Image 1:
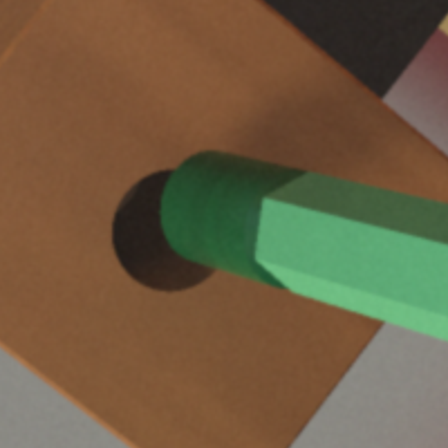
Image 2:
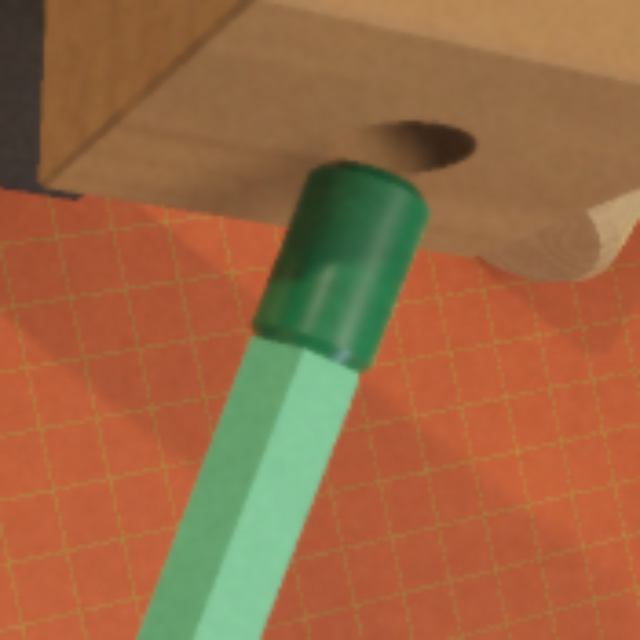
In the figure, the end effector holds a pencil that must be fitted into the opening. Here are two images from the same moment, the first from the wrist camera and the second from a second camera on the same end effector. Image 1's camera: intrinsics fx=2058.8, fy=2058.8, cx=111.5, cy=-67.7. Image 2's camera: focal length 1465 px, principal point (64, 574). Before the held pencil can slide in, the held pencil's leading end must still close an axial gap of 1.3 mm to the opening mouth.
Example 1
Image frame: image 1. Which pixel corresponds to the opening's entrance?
(172, 230)
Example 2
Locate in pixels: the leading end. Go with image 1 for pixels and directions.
(201, 204)
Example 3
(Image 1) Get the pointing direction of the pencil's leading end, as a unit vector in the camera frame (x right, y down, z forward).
[-0.52, -0.04, 0.85]
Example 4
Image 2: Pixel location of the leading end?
(374, 181)
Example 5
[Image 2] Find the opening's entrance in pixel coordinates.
(401, 149)
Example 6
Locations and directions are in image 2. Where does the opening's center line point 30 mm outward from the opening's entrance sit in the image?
(389, 583)
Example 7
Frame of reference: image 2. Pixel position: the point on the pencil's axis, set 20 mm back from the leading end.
(272, 446)
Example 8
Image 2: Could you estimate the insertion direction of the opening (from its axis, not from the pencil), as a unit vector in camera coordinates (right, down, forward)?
[0.04, -1.00, 0.07]
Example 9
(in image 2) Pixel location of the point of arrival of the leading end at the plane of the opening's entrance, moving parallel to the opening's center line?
(374, 163)
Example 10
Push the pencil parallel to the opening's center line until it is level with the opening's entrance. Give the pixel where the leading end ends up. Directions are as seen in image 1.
(197, 201)
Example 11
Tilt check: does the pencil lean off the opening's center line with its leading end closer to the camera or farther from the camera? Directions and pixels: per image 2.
closer
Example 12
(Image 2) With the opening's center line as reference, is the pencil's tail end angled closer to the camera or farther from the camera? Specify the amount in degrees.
2.2° farther
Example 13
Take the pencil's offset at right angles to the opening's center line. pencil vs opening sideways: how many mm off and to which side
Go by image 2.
2 mm, left
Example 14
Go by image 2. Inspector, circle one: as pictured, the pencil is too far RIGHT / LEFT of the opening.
Left
